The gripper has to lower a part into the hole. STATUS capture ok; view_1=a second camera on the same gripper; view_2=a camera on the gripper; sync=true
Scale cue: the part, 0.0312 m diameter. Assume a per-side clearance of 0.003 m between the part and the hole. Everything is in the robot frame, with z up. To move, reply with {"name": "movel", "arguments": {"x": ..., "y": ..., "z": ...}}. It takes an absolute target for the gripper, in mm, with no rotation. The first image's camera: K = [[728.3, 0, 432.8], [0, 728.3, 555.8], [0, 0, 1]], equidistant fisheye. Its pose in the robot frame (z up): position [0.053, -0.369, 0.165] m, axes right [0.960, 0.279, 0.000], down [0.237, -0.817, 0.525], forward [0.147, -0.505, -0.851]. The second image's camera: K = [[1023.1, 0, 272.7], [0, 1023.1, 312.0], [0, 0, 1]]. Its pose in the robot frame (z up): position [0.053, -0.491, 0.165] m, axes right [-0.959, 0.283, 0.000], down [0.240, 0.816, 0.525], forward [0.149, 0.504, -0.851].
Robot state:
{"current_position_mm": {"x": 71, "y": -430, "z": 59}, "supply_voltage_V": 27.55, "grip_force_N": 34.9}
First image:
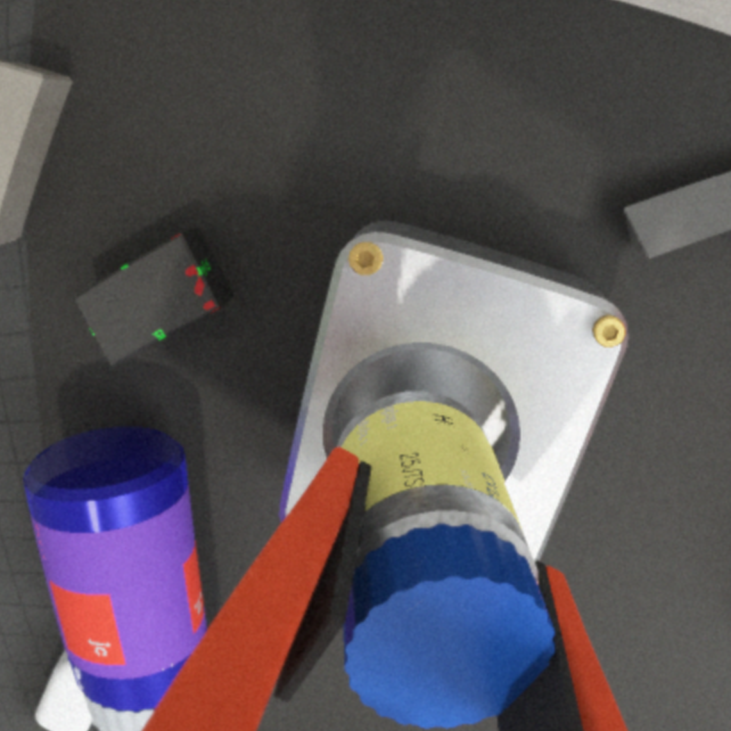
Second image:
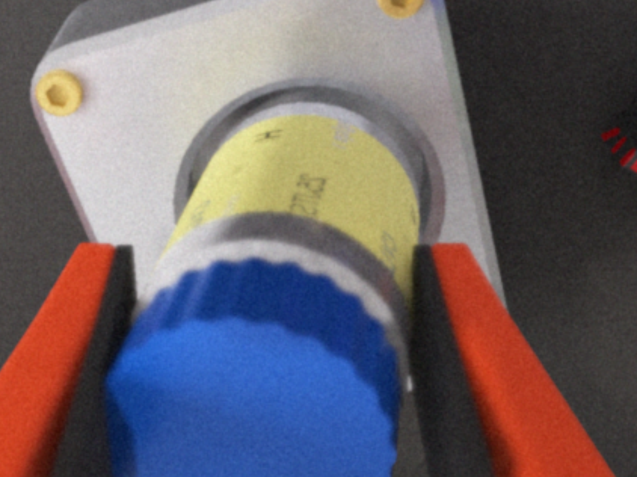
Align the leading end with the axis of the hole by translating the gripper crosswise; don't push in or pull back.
{"name": "movel", "arguments": {"x": 72, "y": -427, "z": 59}}

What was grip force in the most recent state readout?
34.9 N
